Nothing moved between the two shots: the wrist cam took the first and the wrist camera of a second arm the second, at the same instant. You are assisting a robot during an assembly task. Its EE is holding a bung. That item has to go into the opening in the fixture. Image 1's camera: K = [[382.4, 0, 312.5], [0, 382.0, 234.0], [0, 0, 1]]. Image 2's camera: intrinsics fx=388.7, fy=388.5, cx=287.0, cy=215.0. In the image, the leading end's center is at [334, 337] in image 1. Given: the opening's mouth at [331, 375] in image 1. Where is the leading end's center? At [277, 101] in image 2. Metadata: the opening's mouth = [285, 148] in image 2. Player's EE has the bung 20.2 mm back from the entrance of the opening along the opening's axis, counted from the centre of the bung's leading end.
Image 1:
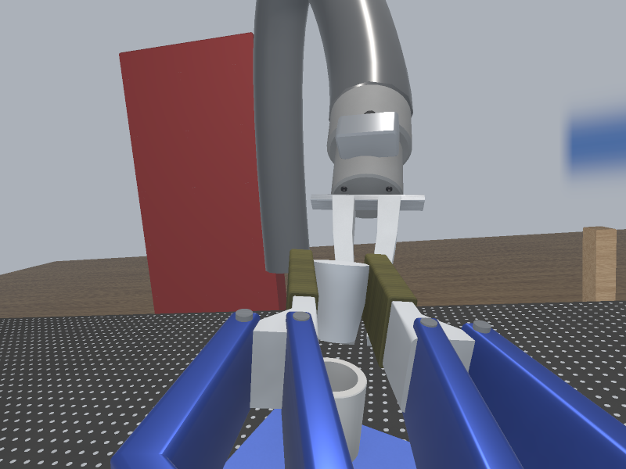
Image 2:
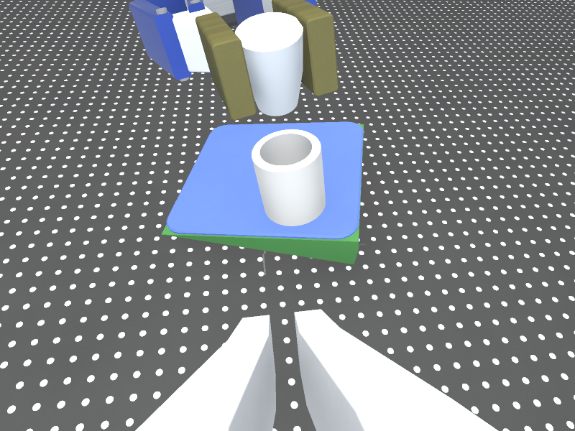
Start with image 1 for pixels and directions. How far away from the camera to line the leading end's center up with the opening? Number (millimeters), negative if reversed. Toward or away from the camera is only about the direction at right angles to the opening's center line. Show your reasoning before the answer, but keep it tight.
Image 1: leading end at [334, 337], opening at [331, 375]
Image 2: leading end at [277, 101], opening at [285, 148]
Let g be the gap along the axis, d the offset away from image 1's camera, and s the offset to the right in image 1
s ≈ -0.1 mm
In image 1 it looks 14.8 mm out along the axis: 0.86 g + 0.52 d = 14.8
In image 2 it looks 19.2 mm out along the axis: 0.81 g - 0.58 d - 0.04 s = 19.2
Solving: g = 20.2 mm, d = -4.9 mm
Answer: +4.9

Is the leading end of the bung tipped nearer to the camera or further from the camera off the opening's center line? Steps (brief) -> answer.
If it were straight, the bung would be seen about 64° from end-on
It's seen about 75° from end-on
Its tail end leans 75 - 64 = 11° further from the camera, so its leading end points nearer to the camera
Answer: Nearer
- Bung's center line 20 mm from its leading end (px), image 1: [338, 288]
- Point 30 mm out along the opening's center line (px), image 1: [337, 310]
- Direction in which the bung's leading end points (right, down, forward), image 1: [-0.08, 1.00, 0.00]
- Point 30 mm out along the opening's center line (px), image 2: [275, 84]
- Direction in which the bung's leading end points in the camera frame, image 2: [0.08, 0.55, 0.83]
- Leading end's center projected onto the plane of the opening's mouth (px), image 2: [284, 142]
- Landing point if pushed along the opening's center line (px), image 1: [330, 381]
